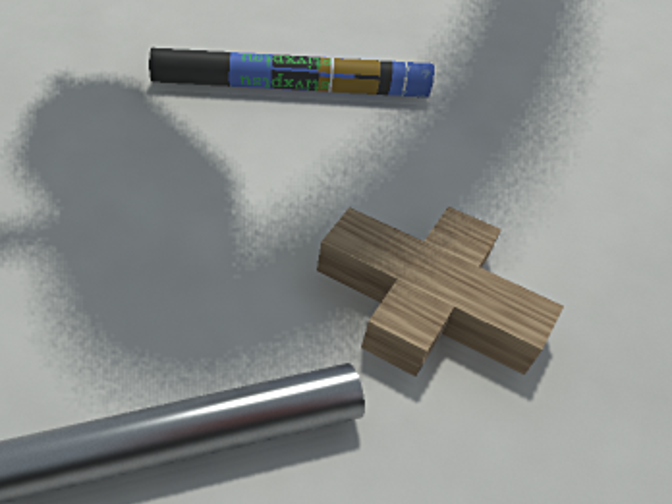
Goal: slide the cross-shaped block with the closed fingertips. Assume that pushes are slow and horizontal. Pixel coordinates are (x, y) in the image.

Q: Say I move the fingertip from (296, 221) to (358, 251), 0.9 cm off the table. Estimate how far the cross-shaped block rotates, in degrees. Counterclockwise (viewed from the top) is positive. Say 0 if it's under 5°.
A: 0
